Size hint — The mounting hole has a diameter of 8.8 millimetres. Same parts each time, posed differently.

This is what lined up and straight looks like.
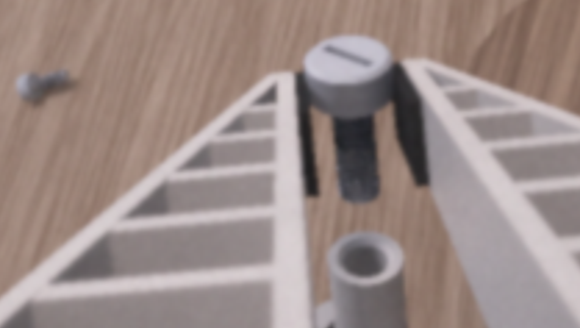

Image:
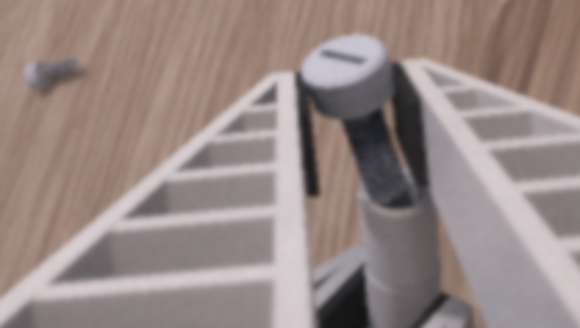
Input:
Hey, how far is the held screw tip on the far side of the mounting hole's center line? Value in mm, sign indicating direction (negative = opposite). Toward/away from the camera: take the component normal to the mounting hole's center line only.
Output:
0

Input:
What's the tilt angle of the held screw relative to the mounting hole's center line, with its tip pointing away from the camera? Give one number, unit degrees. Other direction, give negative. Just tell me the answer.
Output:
2

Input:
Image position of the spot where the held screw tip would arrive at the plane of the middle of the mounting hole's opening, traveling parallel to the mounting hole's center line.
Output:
(386, 192)

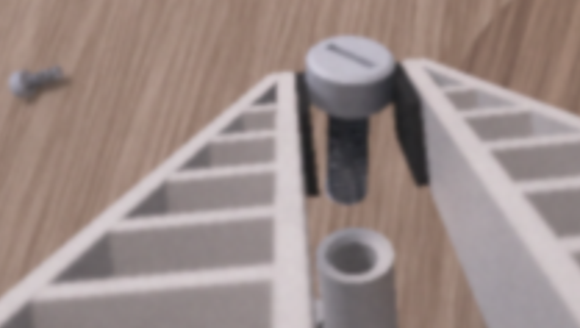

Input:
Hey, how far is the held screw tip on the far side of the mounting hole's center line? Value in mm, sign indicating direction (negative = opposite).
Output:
4

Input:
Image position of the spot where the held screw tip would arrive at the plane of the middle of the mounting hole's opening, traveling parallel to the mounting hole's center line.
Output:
(350, 238)

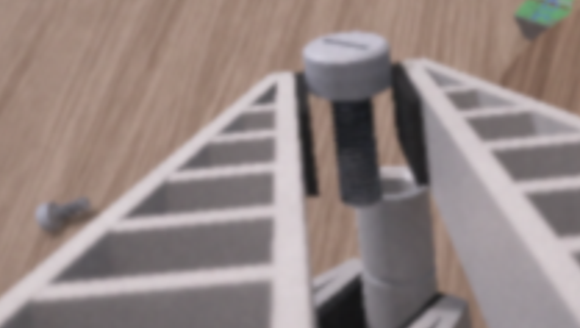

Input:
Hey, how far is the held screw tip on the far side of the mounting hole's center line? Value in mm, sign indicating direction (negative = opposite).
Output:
-10

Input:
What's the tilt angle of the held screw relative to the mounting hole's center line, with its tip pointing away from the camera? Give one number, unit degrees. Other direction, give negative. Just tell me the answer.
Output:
0

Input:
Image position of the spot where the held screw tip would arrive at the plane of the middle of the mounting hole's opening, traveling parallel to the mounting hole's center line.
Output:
(362, 208)

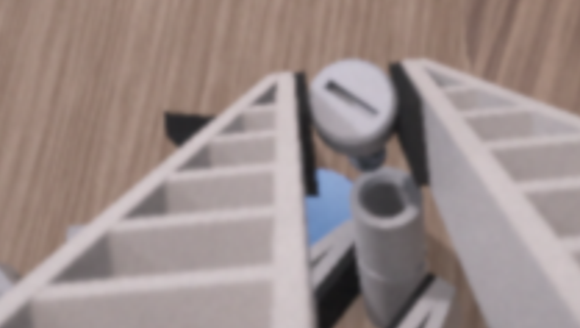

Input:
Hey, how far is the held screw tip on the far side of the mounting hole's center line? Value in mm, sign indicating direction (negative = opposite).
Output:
4

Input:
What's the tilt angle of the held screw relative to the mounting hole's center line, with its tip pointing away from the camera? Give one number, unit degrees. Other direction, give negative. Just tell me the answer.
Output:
22

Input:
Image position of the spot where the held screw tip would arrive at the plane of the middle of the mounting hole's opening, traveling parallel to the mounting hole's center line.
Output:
(370, 181)

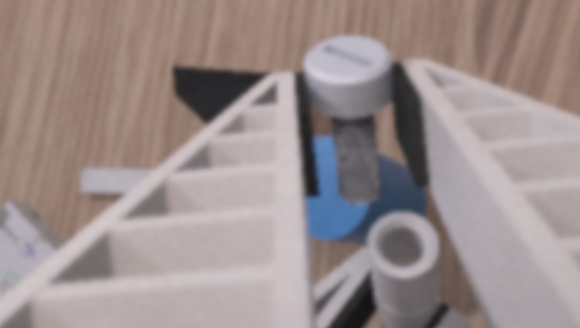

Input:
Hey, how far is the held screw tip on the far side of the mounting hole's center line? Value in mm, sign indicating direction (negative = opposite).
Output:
-2

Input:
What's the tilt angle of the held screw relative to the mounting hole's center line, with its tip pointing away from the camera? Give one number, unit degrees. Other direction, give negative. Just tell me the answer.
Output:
-21

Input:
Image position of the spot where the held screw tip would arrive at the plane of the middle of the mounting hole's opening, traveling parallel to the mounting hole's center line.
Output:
(369, 256)

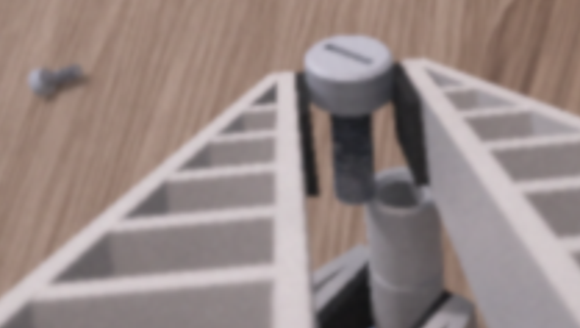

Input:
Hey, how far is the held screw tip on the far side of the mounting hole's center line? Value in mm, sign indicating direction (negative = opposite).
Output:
-4

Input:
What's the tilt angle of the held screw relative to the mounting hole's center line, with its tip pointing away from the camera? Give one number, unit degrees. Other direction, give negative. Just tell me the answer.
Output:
0

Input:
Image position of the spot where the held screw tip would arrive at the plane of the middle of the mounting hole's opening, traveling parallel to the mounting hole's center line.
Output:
(356, 206)

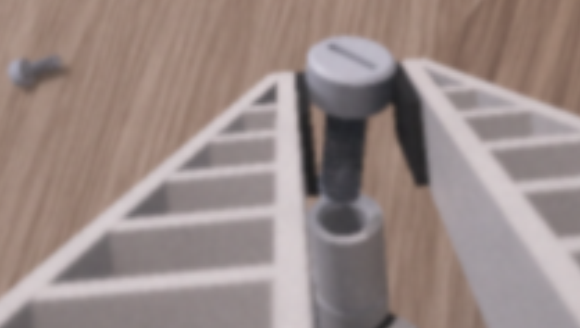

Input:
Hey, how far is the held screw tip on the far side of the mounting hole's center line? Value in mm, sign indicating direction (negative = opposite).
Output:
-2

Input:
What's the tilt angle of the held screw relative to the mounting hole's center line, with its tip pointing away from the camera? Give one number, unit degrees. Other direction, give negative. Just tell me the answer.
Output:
0

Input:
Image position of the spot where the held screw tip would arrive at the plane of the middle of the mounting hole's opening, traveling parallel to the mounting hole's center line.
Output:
(342, 222)
